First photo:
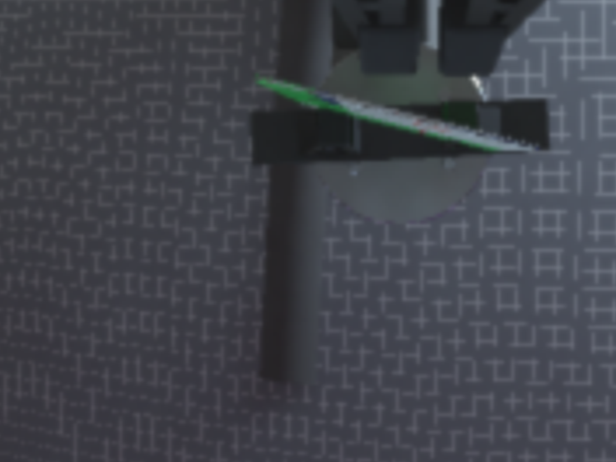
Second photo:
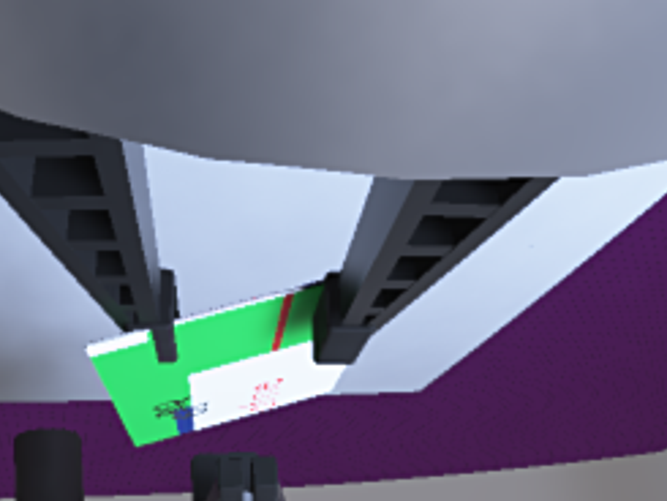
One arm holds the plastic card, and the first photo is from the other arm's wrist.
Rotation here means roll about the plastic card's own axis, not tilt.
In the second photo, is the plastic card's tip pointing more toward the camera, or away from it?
away
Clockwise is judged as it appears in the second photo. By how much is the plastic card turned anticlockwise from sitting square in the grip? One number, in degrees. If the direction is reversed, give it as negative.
17
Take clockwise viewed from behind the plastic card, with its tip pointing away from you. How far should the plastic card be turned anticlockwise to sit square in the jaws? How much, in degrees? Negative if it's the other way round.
-17
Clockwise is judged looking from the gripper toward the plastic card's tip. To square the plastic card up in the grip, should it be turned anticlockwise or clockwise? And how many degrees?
17 degrees clockwise
